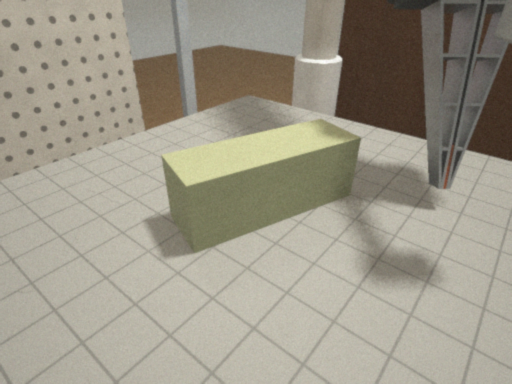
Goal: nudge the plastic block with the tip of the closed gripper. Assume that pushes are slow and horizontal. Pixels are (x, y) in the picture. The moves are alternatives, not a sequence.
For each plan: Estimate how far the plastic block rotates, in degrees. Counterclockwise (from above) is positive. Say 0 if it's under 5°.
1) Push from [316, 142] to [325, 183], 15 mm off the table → -24
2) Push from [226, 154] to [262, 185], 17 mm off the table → 0
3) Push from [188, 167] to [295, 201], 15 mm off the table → 25
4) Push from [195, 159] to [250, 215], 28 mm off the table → 45
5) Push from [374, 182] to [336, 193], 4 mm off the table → 0
